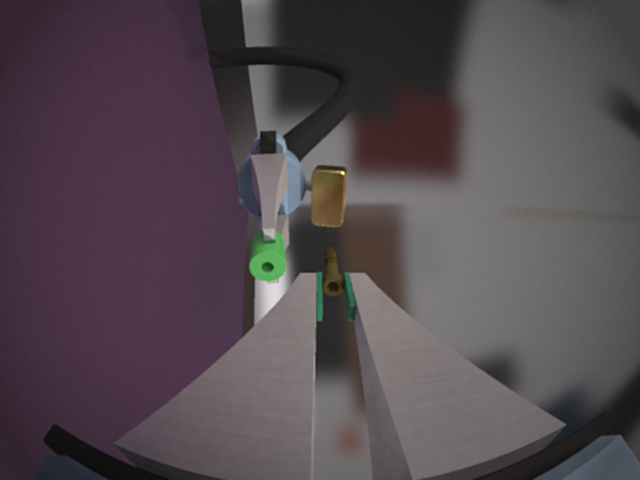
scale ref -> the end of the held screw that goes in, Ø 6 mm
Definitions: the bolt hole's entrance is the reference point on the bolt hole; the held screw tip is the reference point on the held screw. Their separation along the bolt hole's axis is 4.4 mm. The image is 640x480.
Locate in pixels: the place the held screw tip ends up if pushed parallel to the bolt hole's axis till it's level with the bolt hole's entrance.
[328, 248]
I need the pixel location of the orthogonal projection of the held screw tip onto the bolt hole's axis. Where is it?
[267, 272]
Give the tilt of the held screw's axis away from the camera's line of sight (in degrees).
22°
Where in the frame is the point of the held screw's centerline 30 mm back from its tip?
[332, 277]
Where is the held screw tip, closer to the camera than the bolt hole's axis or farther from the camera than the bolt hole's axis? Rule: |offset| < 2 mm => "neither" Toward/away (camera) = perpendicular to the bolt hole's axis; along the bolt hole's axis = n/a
closer
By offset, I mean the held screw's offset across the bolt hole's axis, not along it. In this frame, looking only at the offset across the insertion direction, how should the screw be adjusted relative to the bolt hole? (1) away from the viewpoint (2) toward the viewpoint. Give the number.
1
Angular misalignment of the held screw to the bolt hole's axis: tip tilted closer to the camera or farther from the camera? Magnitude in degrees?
farther, 12°
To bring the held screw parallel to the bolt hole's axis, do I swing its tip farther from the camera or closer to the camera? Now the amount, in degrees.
closer, 12°
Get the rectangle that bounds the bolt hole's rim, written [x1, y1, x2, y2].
[261, 262, 273, 272]
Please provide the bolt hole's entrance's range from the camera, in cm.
15.1 cm
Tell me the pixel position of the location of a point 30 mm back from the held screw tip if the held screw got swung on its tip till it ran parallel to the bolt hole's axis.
[342, 288]
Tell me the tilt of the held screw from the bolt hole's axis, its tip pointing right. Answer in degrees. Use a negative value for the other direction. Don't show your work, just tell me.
8
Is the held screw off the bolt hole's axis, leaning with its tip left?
no
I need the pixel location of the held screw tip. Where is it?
[329, 252]
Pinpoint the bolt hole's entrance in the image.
[267, 267]
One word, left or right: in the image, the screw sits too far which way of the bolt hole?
right
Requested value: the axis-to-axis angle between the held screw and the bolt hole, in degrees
15°
